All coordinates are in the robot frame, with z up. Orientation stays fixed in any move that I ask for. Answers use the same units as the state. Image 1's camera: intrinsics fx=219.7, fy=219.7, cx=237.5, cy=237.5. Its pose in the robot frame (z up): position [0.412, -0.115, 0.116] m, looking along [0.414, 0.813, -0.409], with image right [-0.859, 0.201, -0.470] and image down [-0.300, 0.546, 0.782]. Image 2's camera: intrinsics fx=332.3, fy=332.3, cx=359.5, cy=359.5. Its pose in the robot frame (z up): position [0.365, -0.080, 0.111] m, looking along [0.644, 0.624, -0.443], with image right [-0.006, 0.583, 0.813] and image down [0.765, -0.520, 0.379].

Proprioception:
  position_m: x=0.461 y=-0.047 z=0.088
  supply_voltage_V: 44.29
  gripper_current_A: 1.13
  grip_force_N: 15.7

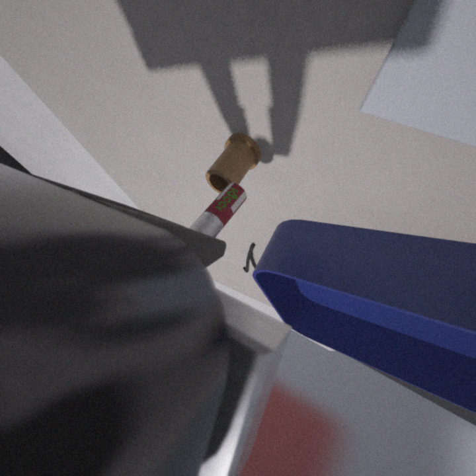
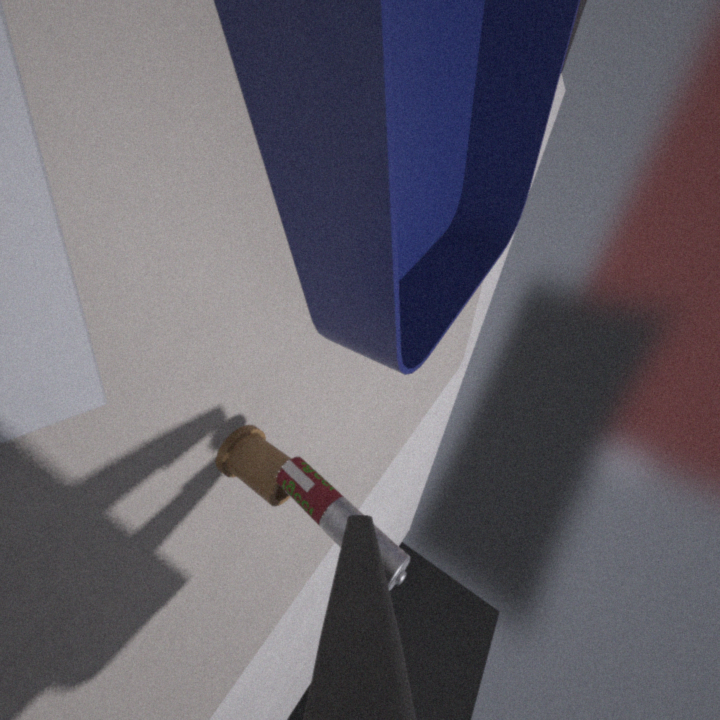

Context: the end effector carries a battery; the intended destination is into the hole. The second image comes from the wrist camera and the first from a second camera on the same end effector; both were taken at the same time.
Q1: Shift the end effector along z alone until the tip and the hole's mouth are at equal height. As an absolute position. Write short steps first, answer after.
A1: Now at x=0.461 y=-0.047 z=0.088
Move by x=0.000 y=0.000 z=-0.002
x: 0.461 + 0.000 = 0.461
y: -0.047 + 0.000 = -0.047
z: 0.088 - 0.002 = 0.086
Final answer: x=0.461 y=-0.047 z=0.086
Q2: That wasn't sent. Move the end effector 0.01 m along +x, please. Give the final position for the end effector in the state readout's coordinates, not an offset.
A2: x=0.471 y=-0.047 z=0.088
